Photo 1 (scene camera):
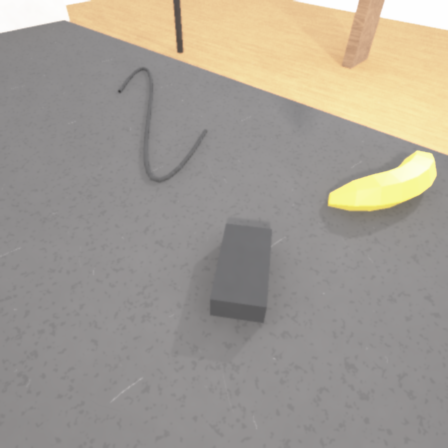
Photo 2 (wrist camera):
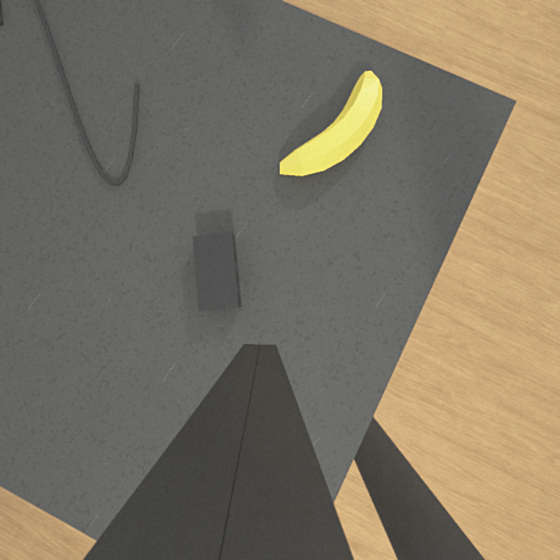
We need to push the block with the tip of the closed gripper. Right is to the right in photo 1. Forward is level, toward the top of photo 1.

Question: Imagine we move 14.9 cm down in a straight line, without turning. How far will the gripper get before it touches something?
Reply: All the way
